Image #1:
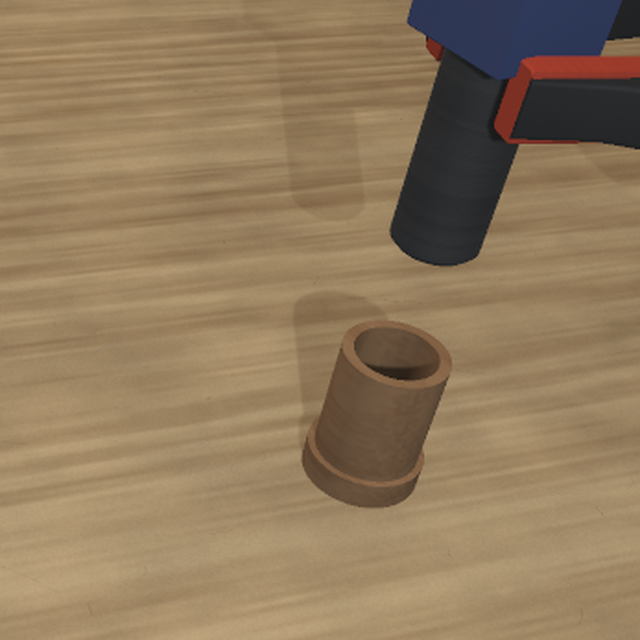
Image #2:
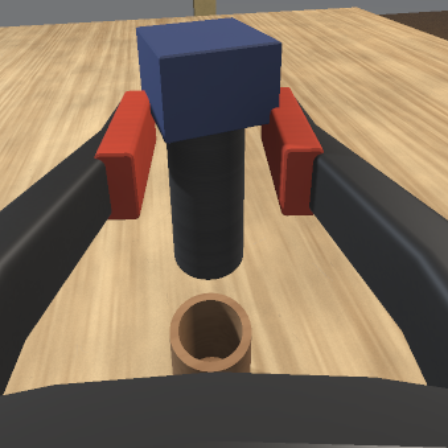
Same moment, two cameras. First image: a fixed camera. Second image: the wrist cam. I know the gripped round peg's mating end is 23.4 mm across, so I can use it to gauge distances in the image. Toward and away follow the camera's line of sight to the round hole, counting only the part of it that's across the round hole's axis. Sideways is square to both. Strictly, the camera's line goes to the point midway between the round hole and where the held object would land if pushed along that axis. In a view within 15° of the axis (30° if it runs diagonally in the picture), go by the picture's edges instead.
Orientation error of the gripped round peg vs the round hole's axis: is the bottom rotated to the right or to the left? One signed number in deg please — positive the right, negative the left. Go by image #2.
0
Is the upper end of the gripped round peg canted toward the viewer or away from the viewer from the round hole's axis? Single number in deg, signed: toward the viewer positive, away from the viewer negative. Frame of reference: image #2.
0
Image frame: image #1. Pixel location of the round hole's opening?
(396, 353)
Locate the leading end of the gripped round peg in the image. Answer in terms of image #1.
(432, 245)
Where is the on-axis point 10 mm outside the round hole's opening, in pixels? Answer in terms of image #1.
(406, 324)
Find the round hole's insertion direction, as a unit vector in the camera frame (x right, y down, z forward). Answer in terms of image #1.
[-0.08, 0.75, 0.66]
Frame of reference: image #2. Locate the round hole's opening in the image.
(210, 328)
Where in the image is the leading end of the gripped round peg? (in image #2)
(208, 255)
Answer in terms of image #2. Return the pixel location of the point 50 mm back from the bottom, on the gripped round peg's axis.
(205, 124)
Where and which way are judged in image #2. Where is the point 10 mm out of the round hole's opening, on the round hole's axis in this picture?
(209, 309)
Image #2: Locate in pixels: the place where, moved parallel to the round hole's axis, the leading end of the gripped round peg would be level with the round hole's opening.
(210, 328)
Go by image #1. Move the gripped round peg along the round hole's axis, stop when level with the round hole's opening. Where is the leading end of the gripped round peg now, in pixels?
(396, 352)
